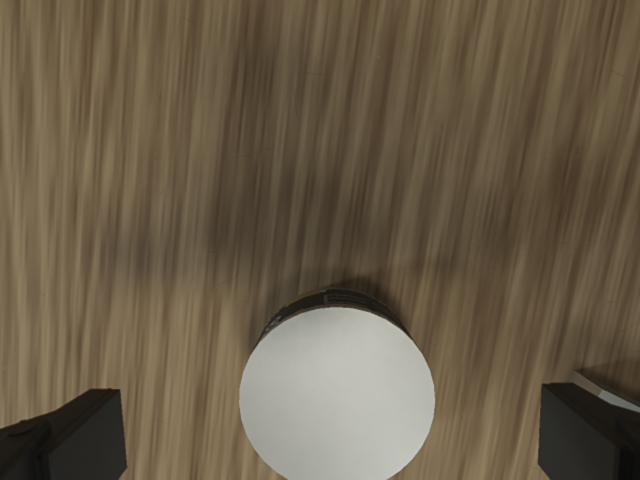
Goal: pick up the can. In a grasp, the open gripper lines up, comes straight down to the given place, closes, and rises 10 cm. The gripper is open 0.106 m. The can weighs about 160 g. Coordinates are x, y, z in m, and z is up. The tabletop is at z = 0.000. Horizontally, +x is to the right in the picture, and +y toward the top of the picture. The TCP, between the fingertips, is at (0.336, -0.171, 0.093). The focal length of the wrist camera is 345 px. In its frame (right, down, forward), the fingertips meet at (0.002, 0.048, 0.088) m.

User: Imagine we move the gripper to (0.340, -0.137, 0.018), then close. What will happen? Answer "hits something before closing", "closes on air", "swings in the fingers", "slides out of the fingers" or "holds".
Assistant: closes on air
